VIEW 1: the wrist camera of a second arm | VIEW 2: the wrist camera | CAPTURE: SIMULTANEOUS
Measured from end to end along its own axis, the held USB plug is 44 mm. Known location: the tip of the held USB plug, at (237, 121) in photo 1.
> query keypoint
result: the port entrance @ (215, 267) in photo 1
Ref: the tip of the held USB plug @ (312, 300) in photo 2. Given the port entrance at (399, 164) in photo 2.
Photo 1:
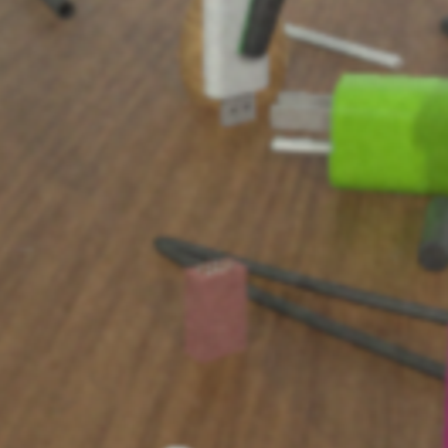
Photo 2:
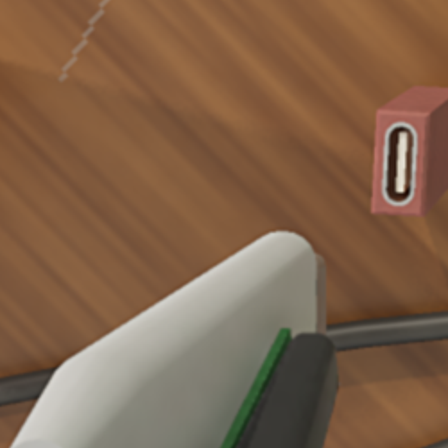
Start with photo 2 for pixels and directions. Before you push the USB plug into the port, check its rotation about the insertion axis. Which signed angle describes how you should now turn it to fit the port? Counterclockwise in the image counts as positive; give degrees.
-4°
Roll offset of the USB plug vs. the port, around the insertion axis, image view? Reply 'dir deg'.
ccw 4
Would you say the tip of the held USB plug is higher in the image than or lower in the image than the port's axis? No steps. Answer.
Lower
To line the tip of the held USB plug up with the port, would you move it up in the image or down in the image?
Up
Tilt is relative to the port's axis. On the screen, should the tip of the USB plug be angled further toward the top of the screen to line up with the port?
Yes
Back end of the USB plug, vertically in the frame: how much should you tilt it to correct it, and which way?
2°, down
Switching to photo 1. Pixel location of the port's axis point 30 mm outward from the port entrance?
(216, 134)
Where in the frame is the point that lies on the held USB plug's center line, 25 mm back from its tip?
(236, 5)
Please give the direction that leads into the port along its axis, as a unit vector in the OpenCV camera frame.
[0.01, 0.95, 0.32]
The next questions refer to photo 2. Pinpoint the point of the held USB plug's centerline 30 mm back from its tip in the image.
(158, 435)
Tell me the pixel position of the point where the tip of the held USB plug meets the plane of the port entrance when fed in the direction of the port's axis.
(397, 211)
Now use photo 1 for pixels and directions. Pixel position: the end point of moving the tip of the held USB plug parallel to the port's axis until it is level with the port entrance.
(235, 262)
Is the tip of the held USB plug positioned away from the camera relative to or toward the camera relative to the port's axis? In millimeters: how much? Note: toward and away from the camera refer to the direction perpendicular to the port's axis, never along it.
Away, 3 mm
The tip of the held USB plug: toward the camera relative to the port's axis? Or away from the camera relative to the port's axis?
Away
